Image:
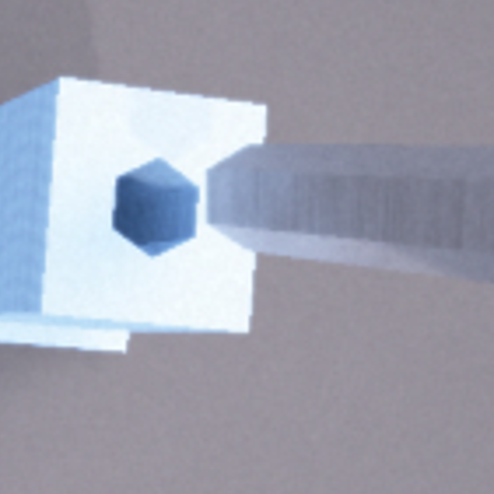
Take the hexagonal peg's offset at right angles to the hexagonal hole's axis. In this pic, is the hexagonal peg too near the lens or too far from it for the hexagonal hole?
Too far
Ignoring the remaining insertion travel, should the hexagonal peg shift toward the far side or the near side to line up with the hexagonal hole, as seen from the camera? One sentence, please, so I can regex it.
It should shift toward the near side.
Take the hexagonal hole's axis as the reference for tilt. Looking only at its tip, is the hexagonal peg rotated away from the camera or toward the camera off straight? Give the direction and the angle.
Toward the camera, 3°
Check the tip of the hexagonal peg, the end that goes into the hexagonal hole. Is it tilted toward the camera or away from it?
Toward the camera
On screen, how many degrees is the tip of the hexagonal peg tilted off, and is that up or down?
6°, up
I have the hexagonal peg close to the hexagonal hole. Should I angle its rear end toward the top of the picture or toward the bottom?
Top
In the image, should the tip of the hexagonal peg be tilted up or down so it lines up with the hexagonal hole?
down
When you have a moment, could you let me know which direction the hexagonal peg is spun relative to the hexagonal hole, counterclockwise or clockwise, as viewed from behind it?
Counterclockwise
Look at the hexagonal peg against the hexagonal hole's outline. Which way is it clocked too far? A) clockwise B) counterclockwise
B
